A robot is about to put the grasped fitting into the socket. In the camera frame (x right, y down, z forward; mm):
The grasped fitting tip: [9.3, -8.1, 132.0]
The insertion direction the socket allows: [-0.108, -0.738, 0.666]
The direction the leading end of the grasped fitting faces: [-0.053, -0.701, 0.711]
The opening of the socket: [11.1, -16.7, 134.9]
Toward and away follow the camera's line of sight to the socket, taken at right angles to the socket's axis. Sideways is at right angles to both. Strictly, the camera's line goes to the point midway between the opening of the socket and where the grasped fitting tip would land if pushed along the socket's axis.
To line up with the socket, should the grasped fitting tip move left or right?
right

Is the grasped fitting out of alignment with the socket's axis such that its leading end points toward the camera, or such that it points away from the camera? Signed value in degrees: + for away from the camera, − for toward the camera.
+4.0

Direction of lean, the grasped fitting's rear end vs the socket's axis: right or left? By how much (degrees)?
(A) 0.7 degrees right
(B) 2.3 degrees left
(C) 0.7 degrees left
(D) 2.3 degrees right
B

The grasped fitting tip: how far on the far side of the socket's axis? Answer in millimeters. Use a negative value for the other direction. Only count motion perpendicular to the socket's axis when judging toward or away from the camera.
+2.9
